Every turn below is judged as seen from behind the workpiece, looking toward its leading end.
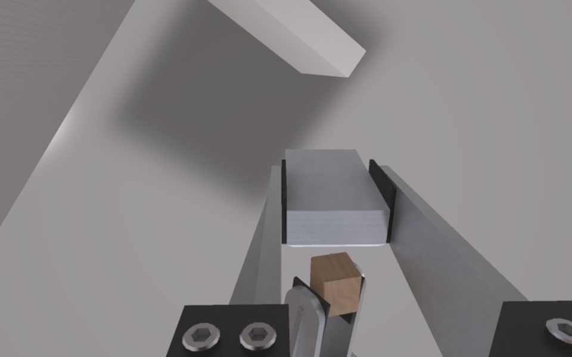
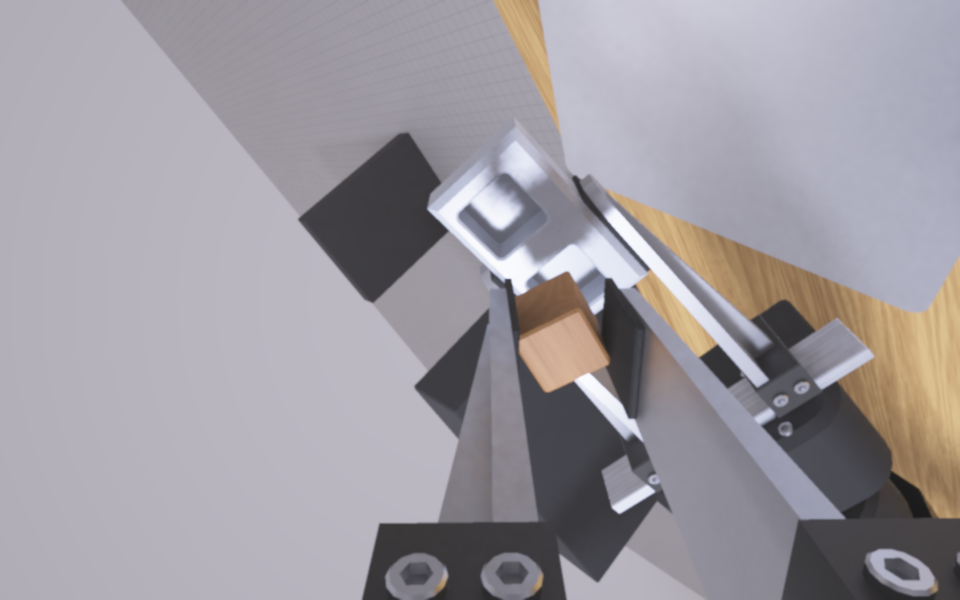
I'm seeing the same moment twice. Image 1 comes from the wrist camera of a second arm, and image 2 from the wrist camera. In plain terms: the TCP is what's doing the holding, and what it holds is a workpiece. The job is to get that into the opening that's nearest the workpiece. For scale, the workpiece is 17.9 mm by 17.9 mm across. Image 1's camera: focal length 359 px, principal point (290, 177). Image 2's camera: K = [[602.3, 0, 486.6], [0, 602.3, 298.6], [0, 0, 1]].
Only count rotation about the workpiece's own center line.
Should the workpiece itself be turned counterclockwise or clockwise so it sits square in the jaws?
clockwise
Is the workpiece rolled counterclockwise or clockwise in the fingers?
counterclockwise
